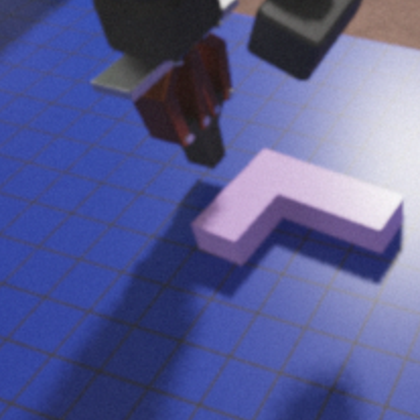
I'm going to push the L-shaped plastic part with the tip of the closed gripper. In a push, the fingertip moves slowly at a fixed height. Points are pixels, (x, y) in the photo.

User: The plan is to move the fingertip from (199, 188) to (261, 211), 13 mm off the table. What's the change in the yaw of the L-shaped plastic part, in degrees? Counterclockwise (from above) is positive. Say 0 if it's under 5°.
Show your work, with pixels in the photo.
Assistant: In the photo, it goes mostly right.
The center of mass is at (296, 205). Projected to the push's height, it's at (296, 200).
The push's line passes below the center of mass.
Pushing right, below the center of mass, turns it counterclockwise.
Answer: 13
